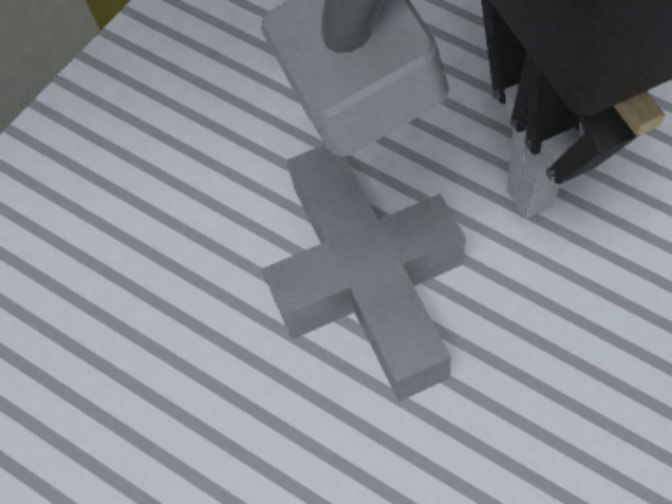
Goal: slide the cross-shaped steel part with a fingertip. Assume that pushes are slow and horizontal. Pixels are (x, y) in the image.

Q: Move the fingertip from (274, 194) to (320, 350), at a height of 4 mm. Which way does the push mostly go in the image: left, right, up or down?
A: down

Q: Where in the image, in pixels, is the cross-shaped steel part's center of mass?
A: (366, 266)

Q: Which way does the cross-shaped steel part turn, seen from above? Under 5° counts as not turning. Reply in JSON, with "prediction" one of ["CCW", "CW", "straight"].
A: {"prediction": "CCW"}
